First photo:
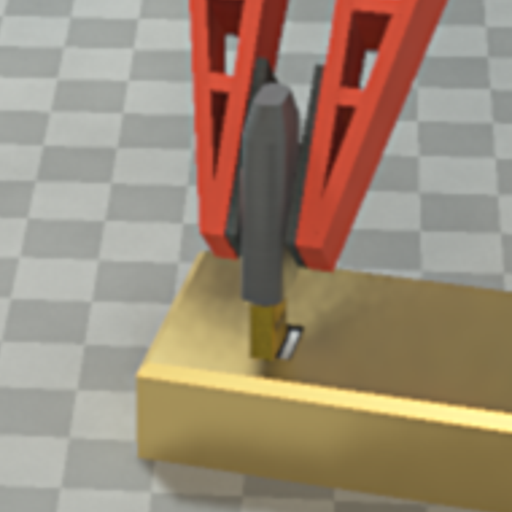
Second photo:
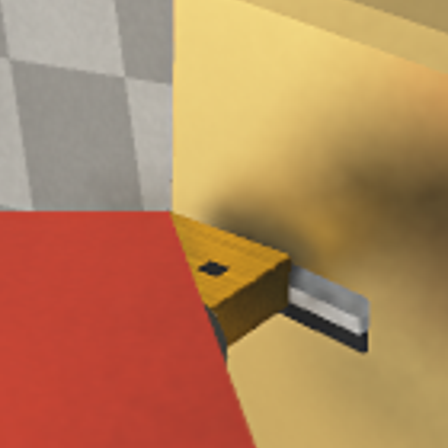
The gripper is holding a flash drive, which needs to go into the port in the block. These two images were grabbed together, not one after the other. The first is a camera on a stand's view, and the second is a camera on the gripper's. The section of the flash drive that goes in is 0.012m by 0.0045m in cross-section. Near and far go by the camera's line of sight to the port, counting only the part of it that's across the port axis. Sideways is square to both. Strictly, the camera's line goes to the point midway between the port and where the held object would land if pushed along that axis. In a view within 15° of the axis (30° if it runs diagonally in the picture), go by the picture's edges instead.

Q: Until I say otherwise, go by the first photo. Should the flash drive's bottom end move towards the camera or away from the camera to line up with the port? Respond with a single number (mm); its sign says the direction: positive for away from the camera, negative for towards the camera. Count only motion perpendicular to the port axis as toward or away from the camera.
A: 6

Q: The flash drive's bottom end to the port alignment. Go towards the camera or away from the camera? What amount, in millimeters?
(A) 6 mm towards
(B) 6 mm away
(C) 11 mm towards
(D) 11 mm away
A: B

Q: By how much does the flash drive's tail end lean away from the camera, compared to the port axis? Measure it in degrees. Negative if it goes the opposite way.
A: 6.7

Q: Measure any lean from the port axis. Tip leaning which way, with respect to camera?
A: Toward the camera.

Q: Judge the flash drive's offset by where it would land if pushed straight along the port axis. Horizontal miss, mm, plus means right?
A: -3 mm

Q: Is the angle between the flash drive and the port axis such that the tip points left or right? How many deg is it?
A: Left, 0.2 degrees
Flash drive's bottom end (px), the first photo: [267, 347]
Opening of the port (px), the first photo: [285, 340]
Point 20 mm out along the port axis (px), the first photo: [287, 248]
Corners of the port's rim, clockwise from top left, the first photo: [279, 322], [305, 325], [290, 359], [265, 356]
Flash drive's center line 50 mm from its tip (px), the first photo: [272, 95]
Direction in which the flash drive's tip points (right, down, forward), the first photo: [0.03, 0.93, 0.35]
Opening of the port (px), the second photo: [305, 297]
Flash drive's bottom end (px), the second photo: [227, 256]
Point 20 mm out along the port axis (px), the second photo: [123, 400]
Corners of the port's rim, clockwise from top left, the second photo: [245, 241], [370, 299], [367, 355], [243, 296]
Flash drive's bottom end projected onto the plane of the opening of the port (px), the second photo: [245, 247]
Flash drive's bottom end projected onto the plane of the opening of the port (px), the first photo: [267, 356]
